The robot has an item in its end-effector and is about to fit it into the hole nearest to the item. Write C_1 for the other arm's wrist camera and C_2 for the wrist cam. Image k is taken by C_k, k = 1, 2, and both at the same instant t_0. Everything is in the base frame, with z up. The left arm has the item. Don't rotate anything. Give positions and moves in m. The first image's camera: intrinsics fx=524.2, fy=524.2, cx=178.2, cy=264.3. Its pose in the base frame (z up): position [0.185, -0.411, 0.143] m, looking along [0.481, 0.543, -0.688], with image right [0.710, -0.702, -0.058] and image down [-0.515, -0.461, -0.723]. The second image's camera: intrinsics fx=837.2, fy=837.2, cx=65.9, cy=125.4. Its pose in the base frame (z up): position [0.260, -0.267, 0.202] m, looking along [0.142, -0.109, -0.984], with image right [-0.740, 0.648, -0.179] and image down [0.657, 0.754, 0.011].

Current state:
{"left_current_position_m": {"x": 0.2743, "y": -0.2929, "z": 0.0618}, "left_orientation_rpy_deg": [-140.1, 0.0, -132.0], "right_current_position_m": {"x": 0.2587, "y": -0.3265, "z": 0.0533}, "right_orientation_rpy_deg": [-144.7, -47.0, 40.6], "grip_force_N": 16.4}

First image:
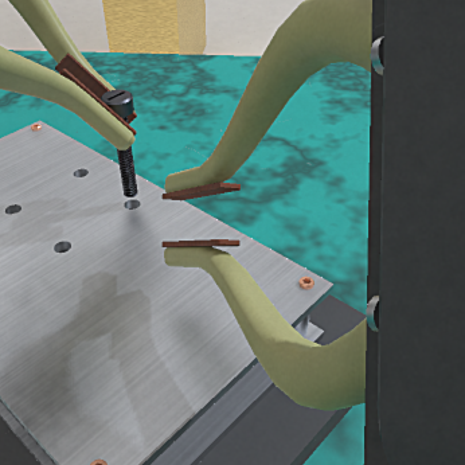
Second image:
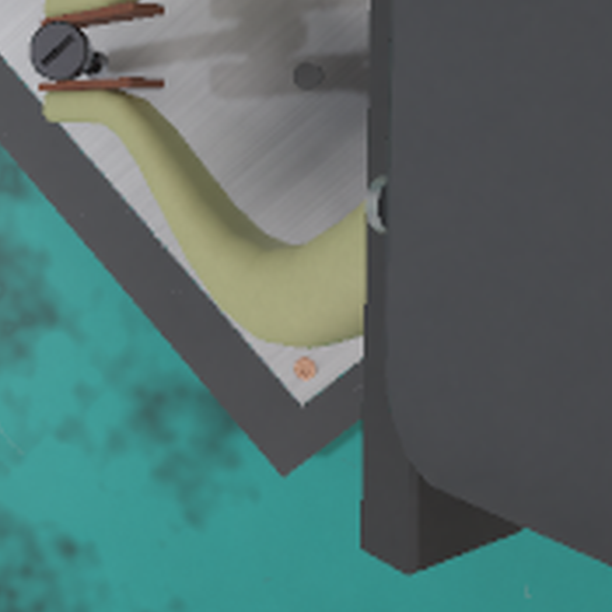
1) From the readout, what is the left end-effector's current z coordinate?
0.0618
